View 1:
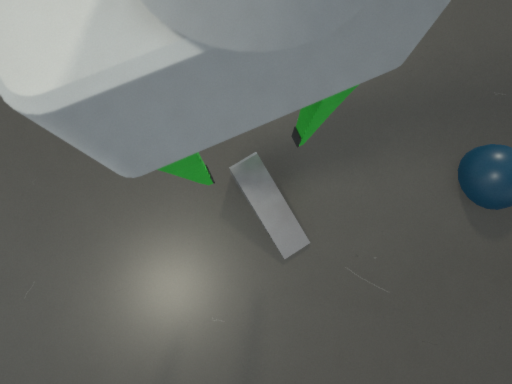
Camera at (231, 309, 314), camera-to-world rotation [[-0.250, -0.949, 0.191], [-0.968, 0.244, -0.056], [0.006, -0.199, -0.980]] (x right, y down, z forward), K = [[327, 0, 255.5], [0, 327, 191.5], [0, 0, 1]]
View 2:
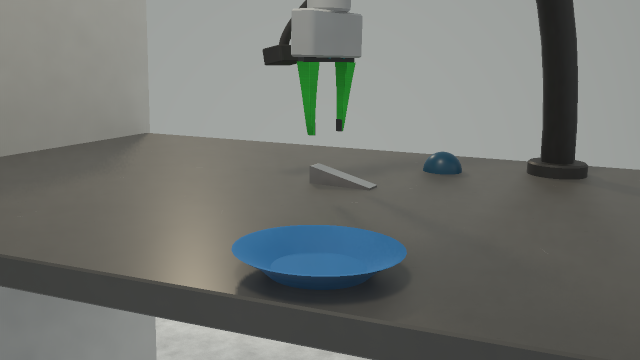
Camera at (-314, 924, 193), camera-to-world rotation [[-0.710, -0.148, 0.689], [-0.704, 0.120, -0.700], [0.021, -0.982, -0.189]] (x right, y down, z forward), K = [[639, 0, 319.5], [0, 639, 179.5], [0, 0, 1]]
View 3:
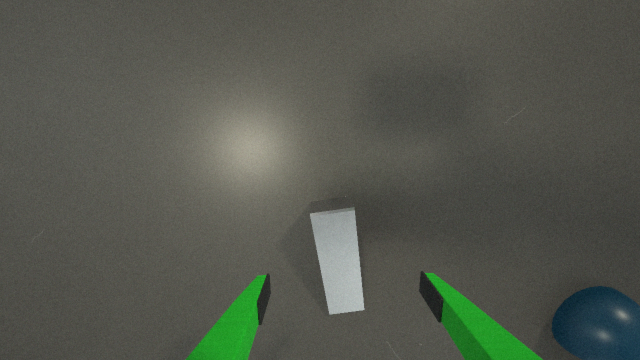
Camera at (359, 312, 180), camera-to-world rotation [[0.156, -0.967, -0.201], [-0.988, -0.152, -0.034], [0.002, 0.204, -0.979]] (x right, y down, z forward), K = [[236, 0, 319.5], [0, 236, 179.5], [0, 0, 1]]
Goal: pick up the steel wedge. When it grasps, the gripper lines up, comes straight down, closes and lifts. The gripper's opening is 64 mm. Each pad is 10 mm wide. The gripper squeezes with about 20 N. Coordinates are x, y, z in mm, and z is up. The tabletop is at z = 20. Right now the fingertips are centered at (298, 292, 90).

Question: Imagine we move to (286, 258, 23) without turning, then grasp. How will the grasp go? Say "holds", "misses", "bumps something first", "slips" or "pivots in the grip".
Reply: bumps something first

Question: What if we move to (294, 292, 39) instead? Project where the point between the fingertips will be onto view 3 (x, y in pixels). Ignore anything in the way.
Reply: (335, 238)

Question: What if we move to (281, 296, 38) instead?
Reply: (325, 254)
